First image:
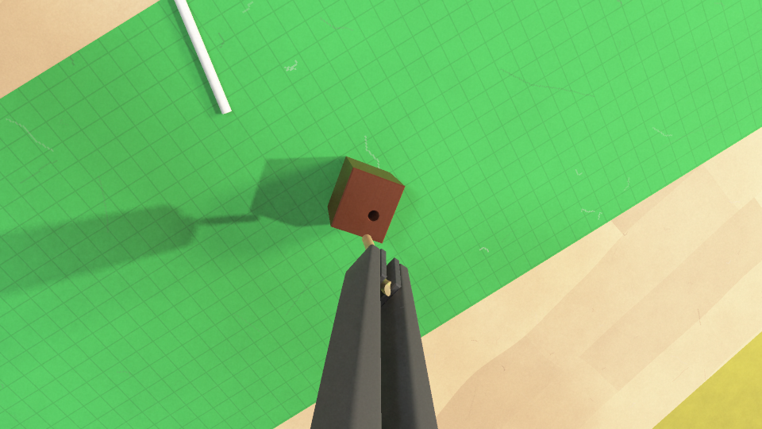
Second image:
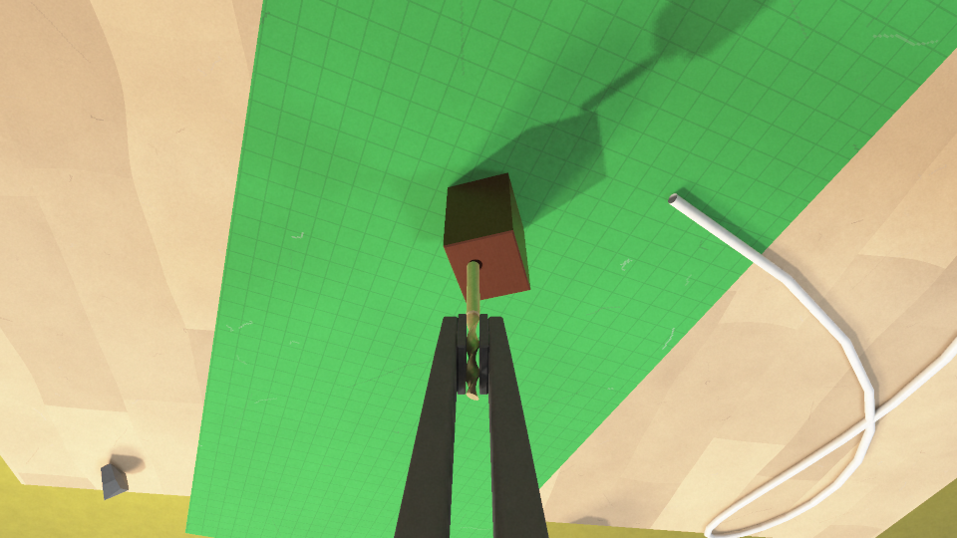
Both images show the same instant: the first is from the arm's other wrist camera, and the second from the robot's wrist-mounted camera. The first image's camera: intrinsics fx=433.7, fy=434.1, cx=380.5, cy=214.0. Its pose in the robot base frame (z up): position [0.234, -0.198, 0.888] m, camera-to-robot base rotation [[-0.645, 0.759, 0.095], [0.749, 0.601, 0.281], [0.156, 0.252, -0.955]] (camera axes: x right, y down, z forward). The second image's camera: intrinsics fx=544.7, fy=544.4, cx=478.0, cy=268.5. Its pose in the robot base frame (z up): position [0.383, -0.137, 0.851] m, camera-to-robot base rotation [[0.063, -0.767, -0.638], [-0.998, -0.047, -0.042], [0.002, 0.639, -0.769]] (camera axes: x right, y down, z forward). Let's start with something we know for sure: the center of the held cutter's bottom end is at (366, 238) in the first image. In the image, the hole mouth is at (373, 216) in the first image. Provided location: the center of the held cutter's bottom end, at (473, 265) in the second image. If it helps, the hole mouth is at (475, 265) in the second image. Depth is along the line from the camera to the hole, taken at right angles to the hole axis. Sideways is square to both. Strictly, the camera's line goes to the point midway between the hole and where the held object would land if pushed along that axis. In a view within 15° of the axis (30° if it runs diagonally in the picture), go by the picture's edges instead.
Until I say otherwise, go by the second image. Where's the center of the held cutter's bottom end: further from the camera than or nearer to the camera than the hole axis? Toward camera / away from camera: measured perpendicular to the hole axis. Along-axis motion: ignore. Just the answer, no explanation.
Nearer
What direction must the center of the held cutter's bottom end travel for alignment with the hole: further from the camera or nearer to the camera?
Further
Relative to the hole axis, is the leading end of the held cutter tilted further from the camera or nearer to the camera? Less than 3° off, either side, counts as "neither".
neither
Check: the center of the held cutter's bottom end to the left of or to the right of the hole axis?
Left
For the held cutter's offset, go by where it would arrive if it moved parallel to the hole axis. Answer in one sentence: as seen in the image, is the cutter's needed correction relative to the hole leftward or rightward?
Its needed correction is rightward.
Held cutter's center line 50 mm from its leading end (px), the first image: (385, 284)
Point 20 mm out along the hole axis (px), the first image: (380, 228)
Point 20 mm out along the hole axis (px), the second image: (475, 302)
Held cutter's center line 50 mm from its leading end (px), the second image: (472, 382)
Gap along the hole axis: 10.7 mm
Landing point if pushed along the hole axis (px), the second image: (473, 246)
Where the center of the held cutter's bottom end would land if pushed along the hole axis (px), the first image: (363, 231)
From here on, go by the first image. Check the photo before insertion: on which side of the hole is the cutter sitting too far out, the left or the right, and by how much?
The left, 7.2 mm
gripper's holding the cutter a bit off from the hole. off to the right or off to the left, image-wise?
to the left
